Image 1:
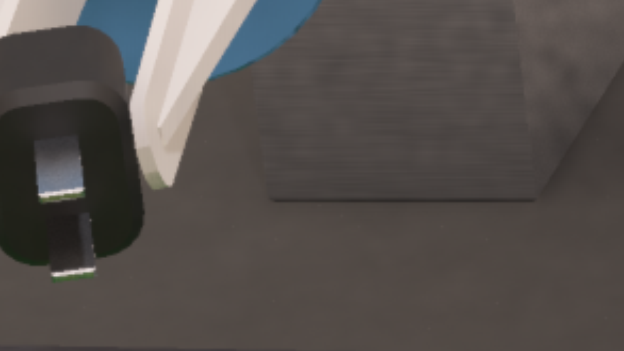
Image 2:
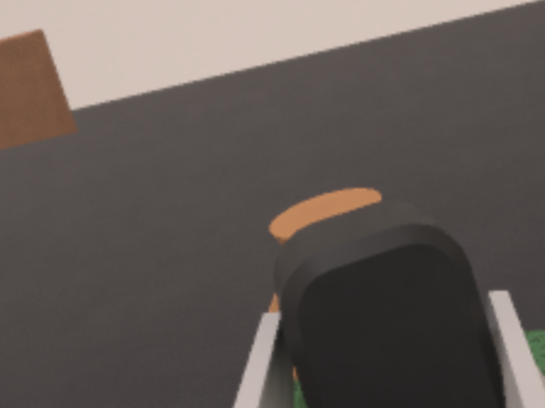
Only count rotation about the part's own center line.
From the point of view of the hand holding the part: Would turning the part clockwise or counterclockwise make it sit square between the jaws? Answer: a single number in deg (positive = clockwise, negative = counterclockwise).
11
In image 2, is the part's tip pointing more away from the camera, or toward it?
Away
